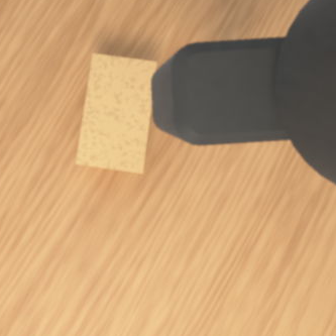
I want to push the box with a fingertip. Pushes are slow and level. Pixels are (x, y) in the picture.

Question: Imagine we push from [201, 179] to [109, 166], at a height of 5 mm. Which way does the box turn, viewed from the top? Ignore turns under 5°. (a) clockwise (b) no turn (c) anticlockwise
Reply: a
